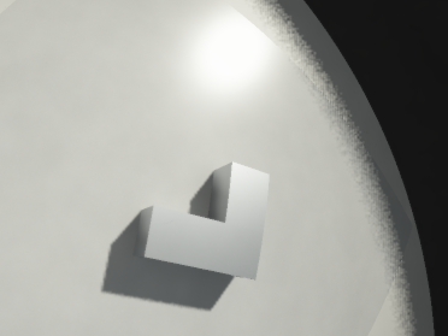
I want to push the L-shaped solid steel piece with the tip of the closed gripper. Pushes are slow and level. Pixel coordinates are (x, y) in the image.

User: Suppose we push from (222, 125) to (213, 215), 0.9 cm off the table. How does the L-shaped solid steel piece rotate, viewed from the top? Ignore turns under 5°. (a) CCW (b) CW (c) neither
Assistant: c
